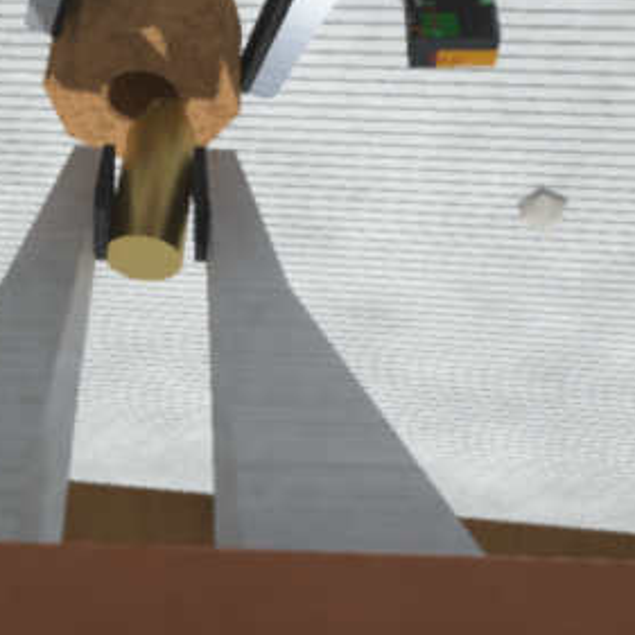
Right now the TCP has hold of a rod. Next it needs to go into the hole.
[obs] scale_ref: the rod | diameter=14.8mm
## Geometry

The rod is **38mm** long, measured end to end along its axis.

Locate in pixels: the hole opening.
(141, 99)
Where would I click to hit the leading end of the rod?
(167, 109)
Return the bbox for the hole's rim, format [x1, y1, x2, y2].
[106, 74, 177, 123]
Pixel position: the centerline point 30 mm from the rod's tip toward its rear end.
(149, 223)
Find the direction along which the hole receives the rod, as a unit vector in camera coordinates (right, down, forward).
[0.07, -0.75, 0.65]
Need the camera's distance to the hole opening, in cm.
20.7 cm
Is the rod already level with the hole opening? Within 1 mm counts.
yes
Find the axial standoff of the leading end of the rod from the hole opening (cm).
0.1 cm
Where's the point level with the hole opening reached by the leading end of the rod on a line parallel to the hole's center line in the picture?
(167, 106)
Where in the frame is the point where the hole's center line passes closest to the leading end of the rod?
(141, 101)
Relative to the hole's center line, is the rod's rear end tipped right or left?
left
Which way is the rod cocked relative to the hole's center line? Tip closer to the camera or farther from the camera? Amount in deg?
0°
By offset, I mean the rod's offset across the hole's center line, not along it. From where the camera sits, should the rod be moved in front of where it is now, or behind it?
in front
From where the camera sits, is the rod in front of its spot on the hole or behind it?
behind
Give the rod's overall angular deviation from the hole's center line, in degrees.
3°
